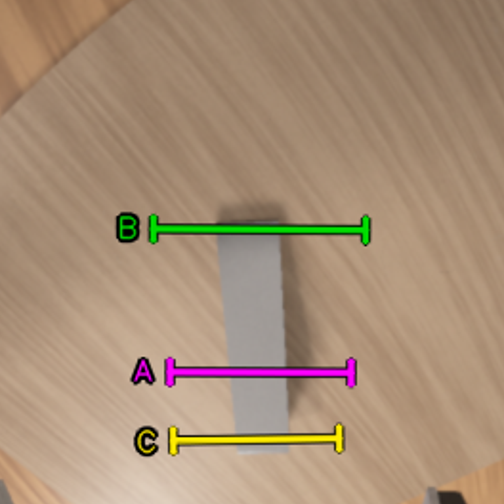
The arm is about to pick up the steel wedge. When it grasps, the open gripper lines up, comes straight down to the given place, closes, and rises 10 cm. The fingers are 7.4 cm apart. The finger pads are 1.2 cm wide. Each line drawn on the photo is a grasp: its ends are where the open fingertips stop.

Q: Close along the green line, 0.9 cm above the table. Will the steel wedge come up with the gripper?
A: No
